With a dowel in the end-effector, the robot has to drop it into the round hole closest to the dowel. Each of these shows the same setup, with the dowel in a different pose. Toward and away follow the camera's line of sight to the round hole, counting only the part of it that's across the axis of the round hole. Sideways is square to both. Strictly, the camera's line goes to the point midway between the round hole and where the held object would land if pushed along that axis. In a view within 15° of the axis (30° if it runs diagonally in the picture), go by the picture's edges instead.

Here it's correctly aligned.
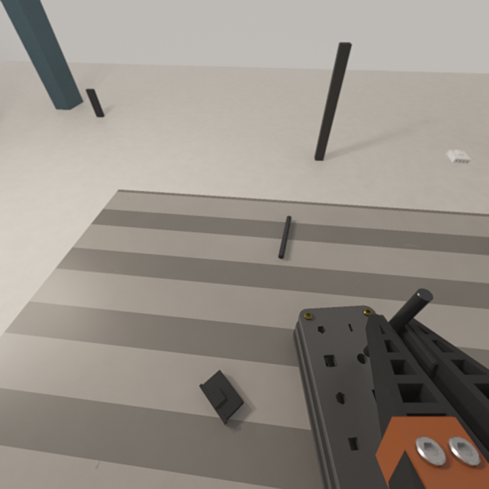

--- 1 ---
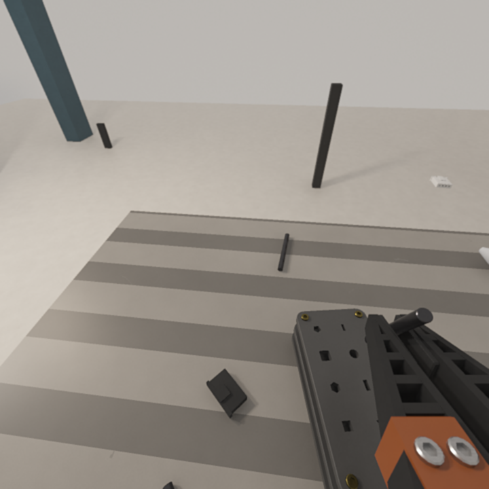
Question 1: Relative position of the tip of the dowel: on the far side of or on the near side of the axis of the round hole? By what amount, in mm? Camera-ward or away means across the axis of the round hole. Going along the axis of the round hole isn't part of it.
2 mm to the near side
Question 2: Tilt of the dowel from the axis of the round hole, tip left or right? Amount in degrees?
10 degrees left
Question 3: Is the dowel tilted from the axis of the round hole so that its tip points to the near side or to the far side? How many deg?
19 degrees to the far side
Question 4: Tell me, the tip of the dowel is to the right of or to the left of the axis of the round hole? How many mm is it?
3 mm right
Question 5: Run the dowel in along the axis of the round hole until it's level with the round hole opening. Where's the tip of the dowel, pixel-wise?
(357, 359)
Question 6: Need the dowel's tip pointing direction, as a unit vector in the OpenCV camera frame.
[0.10, 0.49, 0.87]

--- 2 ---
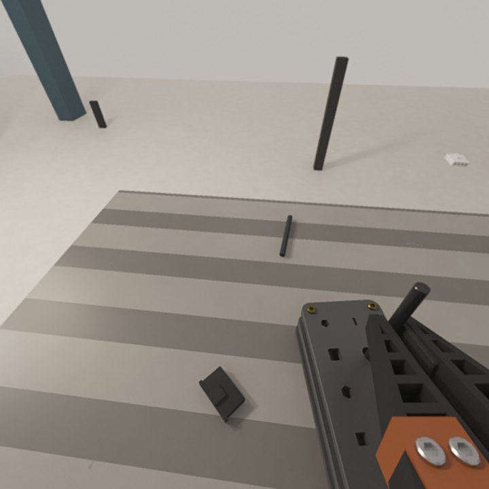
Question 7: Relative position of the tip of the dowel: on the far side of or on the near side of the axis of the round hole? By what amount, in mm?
3 mm to the near side
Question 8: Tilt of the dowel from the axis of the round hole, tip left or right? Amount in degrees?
2 degrees right
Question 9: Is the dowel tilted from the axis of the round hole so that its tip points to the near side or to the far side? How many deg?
2 degrees to the near side
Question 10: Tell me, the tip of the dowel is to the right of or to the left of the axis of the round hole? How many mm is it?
2 mm right
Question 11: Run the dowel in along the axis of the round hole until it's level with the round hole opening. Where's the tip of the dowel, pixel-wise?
(368, 358)
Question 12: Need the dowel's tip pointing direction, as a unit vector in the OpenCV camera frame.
[-0.01, 0.75, 0.66]
